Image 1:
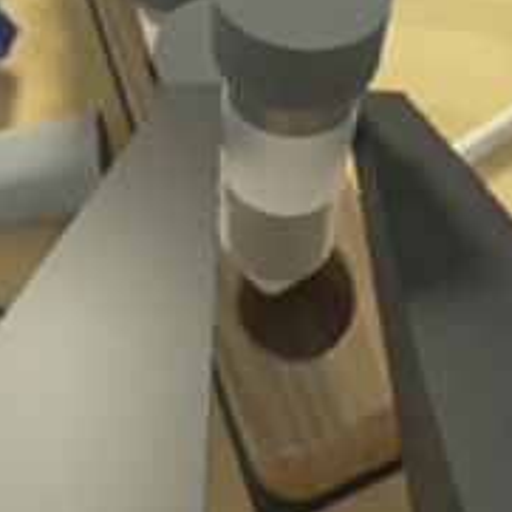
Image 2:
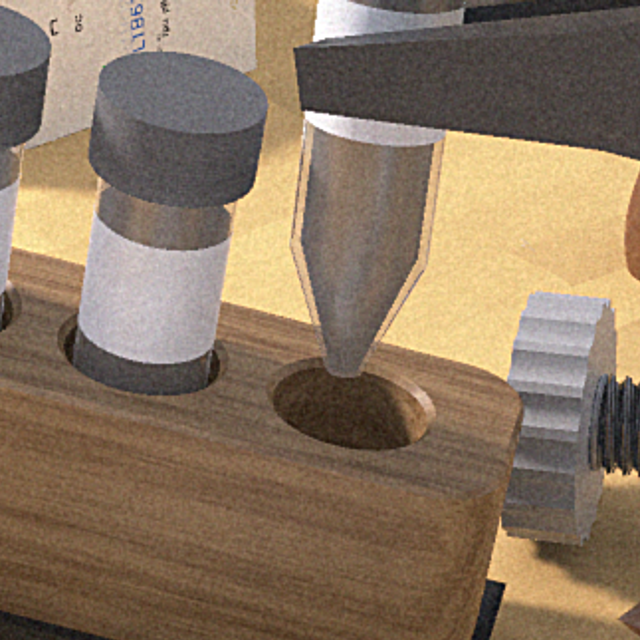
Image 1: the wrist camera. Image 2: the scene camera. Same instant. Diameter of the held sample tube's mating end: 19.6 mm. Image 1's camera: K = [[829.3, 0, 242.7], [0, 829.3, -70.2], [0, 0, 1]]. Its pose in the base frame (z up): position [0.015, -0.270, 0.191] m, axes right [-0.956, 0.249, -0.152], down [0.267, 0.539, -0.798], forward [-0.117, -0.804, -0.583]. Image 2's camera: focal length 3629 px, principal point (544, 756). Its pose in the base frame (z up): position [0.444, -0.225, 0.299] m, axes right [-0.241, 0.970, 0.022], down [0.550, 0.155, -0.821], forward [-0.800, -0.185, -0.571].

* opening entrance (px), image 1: (296, 294)
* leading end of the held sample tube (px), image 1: (270, 280)
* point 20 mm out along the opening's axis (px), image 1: (291, 250)
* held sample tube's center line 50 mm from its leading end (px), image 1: (289, 104)
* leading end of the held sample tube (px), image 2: (343, 371)
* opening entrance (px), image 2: (351, 402)
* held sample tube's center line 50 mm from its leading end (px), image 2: (388, 27)
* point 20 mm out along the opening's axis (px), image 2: (375, 282)
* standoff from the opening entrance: 7 mm
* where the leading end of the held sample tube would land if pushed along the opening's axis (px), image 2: (334, 414)
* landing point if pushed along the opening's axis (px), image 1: (273, 295)
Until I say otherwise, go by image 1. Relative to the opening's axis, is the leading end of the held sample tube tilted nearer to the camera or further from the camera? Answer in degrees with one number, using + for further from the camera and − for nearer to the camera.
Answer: -6
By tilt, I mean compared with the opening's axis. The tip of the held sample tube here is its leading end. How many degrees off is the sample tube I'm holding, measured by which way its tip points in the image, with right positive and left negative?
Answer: -8°
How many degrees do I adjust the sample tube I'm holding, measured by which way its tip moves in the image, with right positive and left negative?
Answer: 8°
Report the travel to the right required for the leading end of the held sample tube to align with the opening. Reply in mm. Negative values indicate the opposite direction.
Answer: +4
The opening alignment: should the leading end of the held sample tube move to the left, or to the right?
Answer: right
